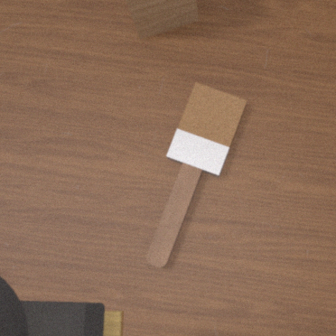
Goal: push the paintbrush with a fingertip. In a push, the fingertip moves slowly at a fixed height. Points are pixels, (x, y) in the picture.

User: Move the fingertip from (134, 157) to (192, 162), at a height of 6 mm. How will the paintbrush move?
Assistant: It slides along with almost no turn.
